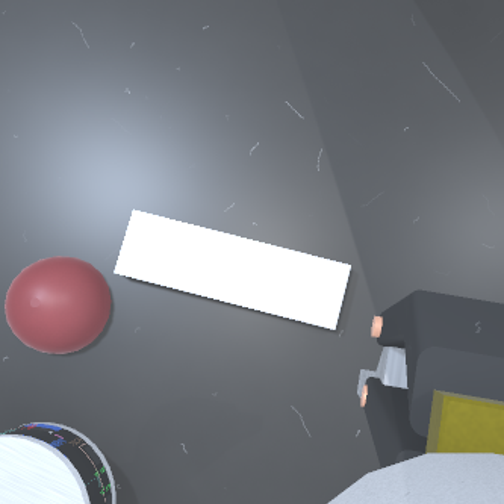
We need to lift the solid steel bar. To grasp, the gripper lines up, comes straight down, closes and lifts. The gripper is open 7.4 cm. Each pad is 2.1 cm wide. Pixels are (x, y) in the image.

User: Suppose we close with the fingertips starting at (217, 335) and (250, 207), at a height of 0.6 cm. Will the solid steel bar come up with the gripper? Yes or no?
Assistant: Yes
